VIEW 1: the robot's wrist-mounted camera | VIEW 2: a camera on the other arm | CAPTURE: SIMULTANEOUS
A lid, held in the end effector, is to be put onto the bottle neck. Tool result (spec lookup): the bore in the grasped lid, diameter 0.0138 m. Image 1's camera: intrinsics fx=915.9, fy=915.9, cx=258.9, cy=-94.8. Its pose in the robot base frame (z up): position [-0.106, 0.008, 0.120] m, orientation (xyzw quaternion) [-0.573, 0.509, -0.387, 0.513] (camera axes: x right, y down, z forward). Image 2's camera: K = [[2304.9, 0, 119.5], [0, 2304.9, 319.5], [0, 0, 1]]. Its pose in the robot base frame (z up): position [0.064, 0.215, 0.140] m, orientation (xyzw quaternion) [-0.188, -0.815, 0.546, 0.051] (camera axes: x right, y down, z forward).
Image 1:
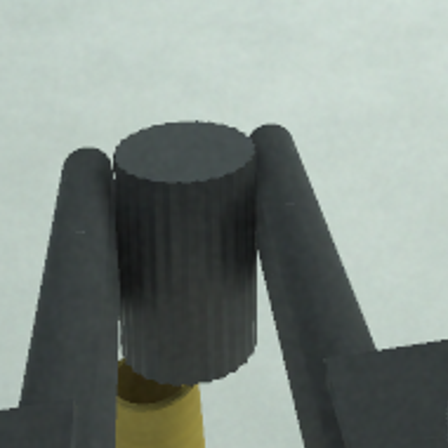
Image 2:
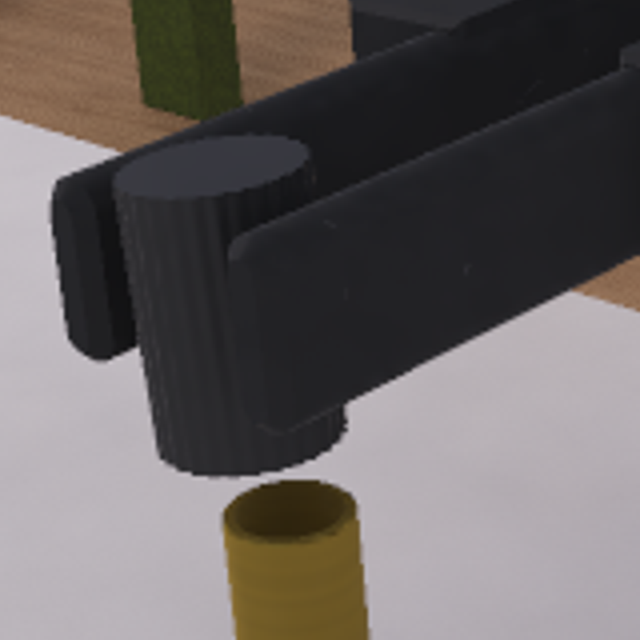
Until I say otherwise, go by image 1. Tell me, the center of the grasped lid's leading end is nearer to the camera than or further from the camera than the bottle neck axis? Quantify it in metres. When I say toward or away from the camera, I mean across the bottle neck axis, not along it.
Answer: Nearer, 0.0014 m
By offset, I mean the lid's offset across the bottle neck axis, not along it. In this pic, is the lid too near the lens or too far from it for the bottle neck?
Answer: Too near
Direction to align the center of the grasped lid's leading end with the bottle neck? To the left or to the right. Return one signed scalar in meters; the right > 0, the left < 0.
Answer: -0.0054
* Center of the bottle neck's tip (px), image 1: [150, 376]
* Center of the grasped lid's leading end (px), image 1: [189, 339]
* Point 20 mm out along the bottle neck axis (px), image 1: [134, 234]
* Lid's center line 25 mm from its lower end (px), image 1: [184, 155]
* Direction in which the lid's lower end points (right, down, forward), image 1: [0.01, 0.98, 0.18]
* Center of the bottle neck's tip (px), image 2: [289, 510]
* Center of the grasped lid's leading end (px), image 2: [252, 436]
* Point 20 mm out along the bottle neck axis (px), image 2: [267, 306]
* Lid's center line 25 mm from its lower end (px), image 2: [212, 174]
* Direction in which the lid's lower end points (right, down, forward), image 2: [0.16, 0.93, 0.34]
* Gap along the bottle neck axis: 0.0053 m
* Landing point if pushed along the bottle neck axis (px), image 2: [257, 487]
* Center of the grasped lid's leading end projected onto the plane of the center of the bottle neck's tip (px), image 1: [193, 375]
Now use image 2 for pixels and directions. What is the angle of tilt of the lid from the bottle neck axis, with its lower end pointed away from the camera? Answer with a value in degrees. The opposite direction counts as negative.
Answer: -3
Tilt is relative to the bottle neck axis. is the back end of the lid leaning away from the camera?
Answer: yes
